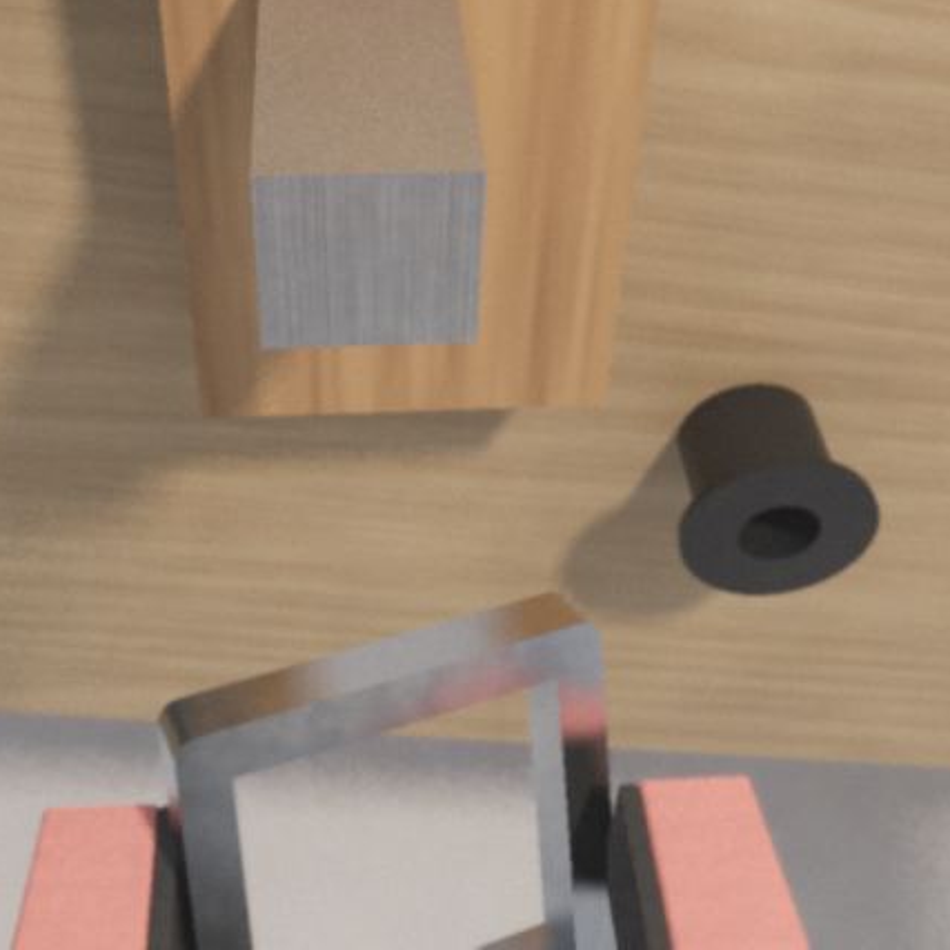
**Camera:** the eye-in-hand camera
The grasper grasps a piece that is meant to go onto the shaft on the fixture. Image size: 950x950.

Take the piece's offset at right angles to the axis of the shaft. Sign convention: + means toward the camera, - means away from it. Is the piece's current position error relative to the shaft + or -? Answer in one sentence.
The error is -.

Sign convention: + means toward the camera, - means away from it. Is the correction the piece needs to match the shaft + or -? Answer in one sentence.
The correction is +.

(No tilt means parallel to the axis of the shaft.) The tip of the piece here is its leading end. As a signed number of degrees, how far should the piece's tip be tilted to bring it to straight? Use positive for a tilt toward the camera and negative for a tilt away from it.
+26°

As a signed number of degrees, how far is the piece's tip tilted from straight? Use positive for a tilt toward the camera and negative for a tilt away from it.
-26°

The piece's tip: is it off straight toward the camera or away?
Away, by 26°.

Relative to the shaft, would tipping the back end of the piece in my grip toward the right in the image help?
No

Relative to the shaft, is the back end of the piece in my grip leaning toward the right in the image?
Yes

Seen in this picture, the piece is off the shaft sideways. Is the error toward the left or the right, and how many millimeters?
Toward the left, 1 mm
